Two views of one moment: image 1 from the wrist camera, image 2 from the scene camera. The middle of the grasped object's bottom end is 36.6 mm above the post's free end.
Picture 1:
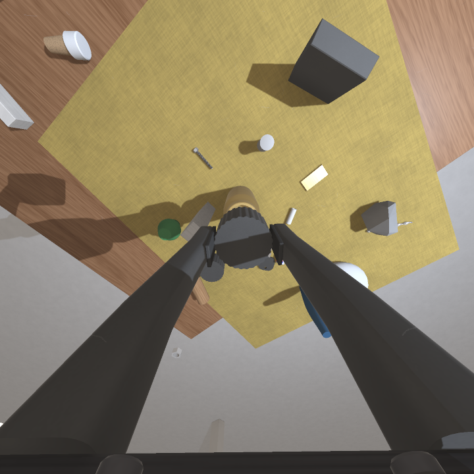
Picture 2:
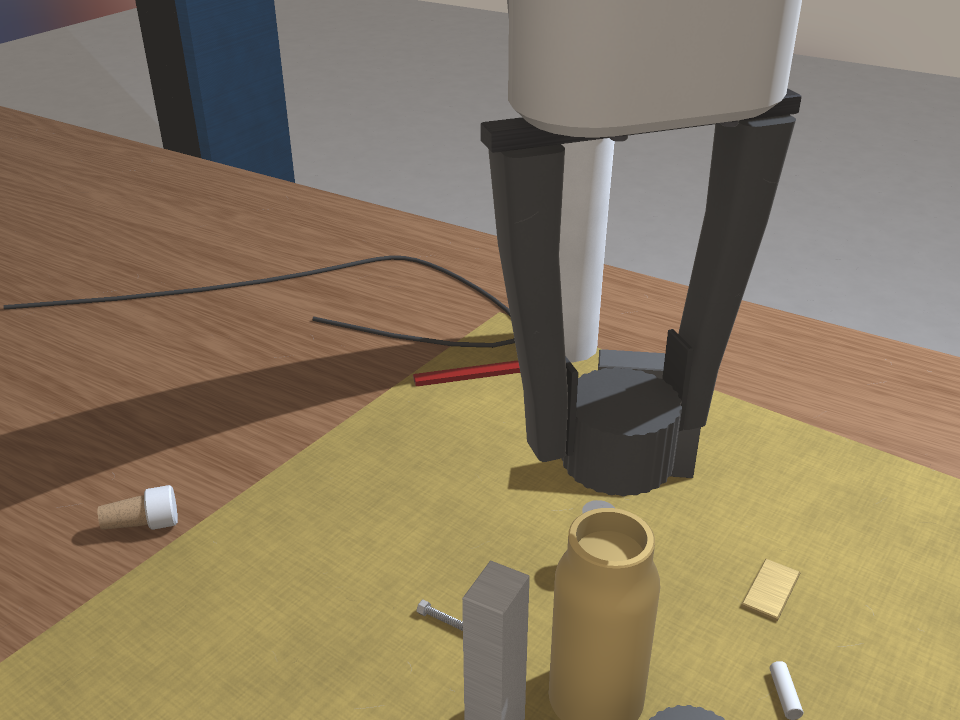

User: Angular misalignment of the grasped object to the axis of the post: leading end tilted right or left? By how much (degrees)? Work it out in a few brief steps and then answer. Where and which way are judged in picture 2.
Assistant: Leading end at [617, 458]
20 mm back along its center line: [621, 413]
If it were straight, that would be at [621, 413]
The difference has a component of 0.2 px right
At about 2.92 px/mm, that's 0.2 / 2.92 = 0.1 mm
Its back end leans asin(0.1 / 20) = 0° that way
So: 0°
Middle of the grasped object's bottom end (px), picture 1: [242, 230]
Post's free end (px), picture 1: [241, 218]
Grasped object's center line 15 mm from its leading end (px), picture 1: [243, 238]
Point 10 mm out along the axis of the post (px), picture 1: [242, 221]
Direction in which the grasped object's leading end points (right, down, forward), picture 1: [0.00, -0.40, 0.92]
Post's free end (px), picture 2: [611, 535]
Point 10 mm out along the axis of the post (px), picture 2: [613, 515]
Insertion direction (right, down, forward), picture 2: [0.00, 0.84, 0.55]
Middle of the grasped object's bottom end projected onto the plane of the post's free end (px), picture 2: [609, 534]
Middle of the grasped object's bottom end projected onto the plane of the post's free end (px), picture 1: [241, 217]
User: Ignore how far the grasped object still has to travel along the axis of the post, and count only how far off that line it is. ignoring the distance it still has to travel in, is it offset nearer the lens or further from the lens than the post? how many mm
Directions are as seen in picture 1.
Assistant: nearer the lens, 0.8 mm
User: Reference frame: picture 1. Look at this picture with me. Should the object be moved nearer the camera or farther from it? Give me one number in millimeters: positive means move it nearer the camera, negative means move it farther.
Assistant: -0.8 mm
